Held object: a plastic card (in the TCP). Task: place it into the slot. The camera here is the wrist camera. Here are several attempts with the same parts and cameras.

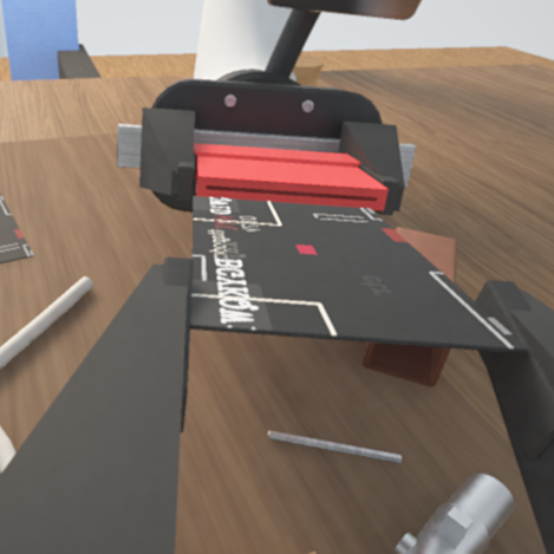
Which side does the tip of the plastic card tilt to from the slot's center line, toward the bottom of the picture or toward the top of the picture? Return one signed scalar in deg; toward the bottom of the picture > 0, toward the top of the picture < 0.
0.0
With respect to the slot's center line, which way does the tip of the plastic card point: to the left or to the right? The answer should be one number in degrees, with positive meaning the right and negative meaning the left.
0.0
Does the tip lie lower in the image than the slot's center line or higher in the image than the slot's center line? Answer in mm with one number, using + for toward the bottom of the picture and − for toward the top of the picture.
+1.3
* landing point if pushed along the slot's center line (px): [277, 197]
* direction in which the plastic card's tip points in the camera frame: [0.03, -0.37, 0.93]

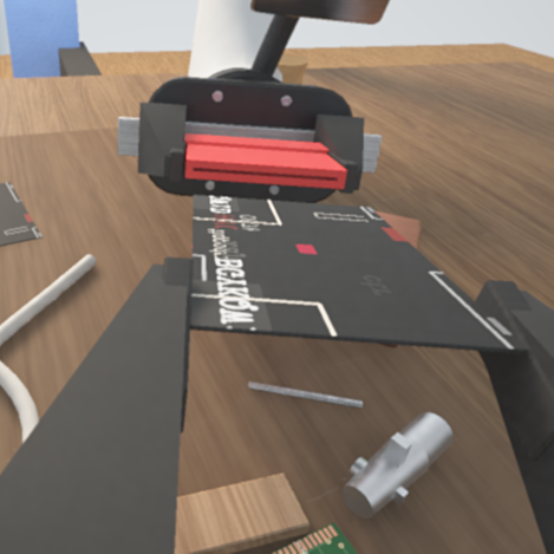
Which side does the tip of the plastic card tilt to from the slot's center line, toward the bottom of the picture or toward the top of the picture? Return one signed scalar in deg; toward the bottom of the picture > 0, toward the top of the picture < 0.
0.0
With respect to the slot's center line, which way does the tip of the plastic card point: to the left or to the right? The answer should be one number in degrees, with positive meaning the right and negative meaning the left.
0.0
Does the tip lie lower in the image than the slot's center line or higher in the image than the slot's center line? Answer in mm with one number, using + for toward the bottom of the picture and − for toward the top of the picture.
0.0
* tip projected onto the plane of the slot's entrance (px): [265, 174]
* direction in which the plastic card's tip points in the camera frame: [0.03, -0.37, 0.93]

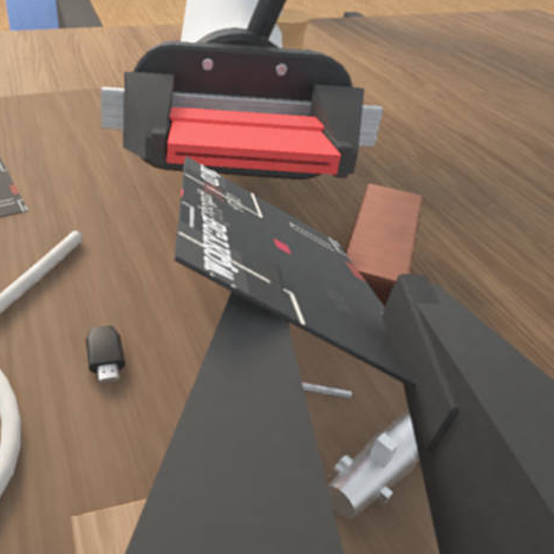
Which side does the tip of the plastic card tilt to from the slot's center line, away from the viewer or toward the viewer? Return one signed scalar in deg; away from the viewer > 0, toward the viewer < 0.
+4.8
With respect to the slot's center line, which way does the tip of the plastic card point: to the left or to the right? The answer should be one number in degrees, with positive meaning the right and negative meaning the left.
-2.2
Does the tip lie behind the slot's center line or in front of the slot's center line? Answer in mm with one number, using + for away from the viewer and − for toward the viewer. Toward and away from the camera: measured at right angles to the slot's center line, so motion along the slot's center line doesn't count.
+4.8
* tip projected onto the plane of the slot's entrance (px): [254, 172]
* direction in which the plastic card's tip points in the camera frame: [0.03, -0.37, 0.93]
